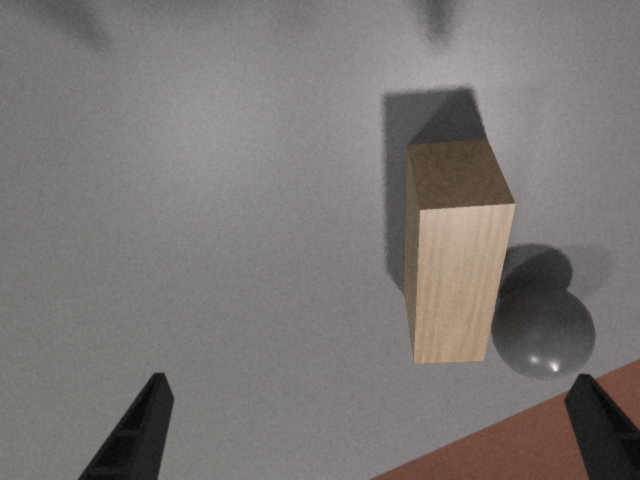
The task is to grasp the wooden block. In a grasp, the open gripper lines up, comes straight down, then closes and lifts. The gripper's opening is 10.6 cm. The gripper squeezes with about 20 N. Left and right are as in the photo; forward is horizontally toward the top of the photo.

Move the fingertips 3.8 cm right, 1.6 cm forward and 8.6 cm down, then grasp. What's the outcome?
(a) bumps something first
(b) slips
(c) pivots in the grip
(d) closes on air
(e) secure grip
e
